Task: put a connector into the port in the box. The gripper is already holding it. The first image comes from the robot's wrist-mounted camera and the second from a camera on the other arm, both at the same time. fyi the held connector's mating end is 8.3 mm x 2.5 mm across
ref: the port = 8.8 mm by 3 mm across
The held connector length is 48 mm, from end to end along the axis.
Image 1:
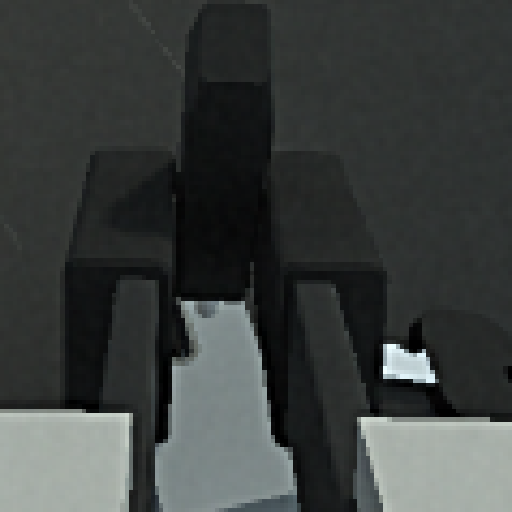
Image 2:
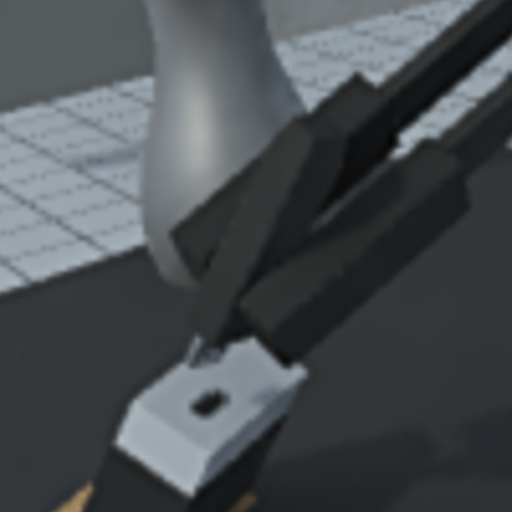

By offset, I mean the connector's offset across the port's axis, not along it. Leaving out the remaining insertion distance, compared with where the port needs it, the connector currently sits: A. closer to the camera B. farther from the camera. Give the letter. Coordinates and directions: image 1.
B

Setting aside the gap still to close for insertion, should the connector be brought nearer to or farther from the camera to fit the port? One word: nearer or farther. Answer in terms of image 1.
nearer

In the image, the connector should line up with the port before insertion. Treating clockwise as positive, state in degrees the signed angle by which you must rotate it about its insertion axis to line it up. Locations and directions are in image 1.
-15.8°

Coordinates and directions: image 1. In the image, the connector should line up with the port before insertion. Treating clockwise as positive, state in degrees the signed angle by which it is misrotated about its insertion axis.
+15.8°

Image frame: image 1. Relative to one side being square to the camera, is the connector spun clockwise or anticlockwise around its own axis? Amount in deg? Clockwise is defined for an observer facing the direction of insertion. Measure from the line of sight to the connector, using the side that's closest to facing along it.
anticlockwise, 5.5°

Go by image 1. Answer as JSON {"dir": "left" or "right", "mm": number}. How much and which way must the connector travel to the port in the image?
{"dir": "left", "mm": 3.7}

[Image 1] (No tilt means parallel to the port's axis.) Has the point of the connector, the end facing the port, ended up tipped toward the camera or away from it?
Away from it
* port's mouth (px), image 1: [173, 326]
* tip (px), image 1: [207, 285]
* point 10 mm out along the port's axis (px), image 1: [174, 282]
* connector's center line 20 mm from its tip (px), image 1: [217, 199]
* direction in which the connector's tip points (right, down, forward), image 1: [-0.02, 0.48, 0.88]
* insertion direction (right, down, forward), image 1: [0.01, 0.55, 0.83]
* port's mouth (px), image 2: [210, 403]
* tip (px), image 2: [203, 362]
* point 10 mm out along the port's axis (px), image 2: [230, 360]
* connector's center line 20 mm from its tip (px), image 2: [249, 268]
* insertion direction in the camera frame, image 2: [-0.40, 0.71, 0.58]
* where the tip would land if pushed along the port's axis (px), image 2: [189, 391]
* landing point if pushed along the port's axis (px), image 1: [205, 315]

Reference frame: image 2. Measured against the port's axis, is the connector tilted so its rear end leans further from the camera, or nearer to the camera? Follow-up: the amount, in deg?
further, 4.6°

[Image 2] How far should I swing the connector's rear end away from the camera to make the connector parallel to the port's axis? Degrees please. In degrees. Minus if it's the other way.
-4.6

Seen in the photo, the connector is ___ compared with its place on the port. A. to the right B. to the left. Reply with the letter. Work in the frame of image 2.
B

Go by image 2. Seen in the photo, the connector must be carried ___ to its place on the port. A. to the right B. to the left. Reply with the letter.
A
